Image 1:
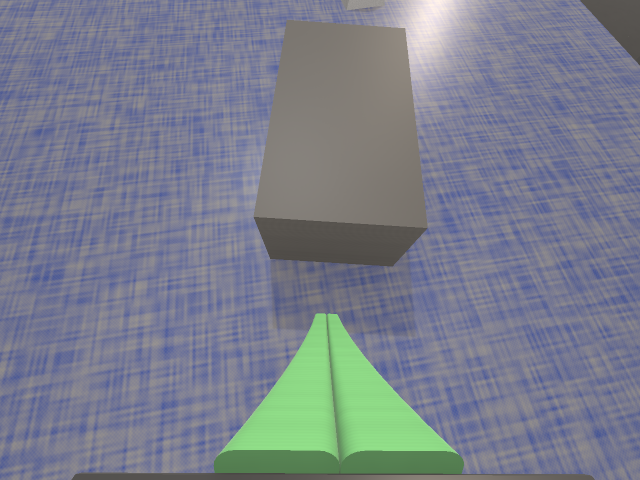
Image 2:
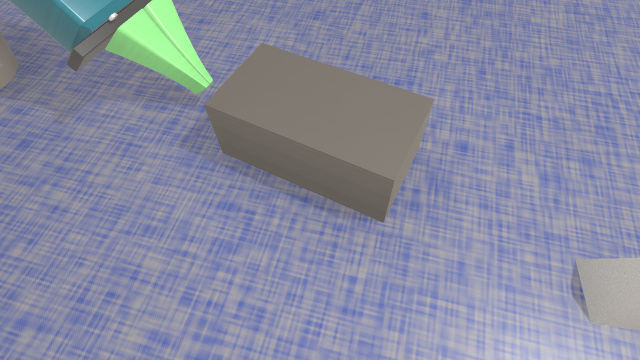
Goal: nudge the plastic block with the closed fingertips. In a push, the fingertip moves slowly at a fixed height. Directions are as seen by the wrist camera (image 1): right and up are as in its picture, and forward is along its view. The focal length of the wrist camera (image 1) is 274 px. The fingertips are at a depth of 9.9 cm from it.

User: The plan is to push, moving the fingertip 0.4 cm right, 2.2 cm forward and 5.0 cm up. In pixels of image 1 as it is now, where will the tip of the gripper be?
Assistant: [332, 200]

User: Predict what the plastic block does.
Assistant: It slides along with almost no turn.

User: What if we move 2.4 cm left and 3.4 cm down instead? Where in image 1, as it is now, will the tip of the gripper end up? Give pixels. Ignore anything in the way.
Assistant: [258, 423]

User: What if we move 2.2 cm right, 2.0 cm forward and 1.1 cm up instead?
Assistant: [375, 291]

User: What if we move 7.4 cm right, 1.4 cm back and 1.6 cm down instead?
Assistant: [566, 397]
